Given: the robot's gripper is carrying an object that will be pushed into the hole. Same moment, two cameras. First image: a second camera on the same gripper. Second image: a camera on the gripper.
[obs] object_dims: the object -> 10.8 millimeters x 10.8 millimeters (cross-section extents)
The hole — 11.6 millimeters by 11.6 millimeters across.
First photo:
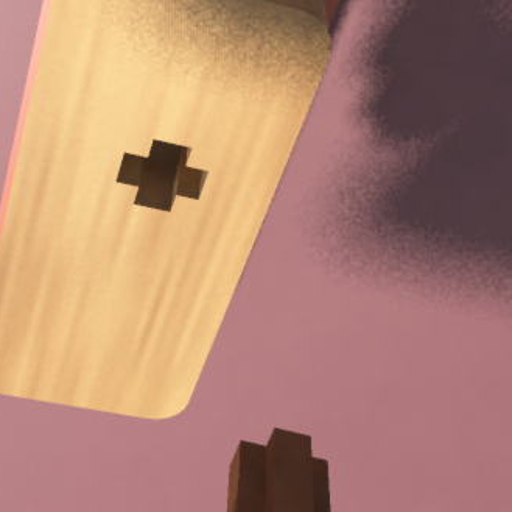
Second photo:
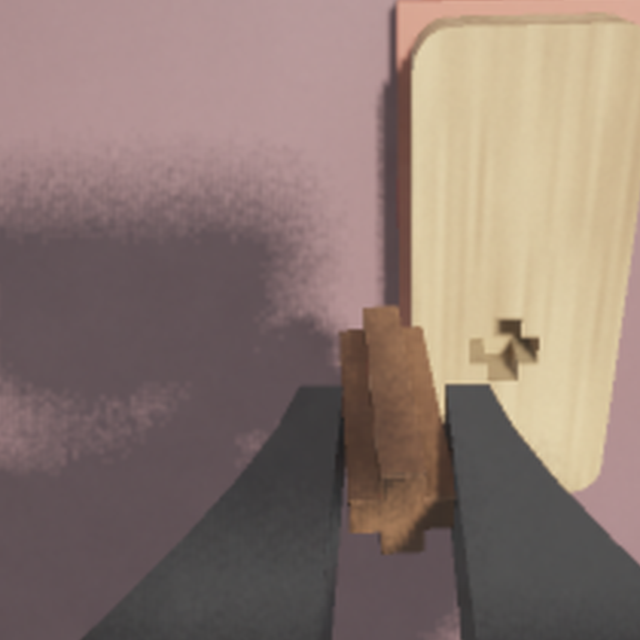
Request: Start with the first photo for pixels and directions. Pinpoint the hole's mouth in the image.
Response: x=162, y=176

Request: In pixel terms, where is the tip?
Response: x=278, y=460

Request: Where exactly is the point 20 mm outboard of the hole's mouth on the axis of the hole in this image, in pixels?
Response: x=149, y=288

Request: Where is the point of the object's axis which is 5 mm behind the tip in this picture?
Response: x=278, y=498

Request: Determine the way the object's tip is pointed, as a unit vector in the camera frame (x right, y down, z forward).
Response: [0.00, -0.41, 0.91]

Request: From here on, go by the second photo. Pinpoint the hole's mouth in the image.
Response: x=504, y=350

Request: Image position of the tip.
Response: x=380, y=341

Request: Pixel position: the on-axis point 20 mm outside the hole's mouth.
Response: x=519, y=410

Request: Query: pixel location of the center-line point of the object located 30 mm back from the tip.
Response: x=399, y=490

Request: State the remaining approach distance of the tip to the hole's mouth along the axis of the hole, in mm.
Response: 28.0 mm

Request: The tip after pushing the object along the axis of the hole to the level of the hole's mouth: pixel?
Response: x=382, y=265

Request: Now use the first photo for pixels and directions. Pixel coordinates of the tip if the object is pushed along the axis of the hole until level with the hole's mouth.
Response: x=270, y=284

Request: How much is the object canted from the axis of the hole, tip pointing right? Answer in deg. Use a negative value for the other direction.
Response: 3

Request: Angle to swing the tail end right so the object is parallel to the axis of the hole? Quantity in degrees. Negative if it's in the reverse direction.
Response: 3

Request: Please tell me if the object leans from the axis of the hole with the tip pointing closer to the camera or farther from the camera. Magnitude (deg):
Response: Farther, 6°

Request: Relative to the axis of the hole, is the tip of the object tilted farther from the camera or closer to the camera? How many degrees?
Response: Farther, 6°

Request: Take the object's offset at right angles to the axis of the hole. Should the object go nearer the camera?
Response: Yes

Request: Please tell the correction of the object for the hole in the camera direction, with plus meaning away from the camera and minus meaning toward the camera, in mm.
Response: -20.0 mm

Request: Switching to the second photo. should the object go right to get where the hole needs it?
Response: yes

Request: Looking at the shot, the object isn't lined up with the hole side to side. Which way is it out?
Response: Left
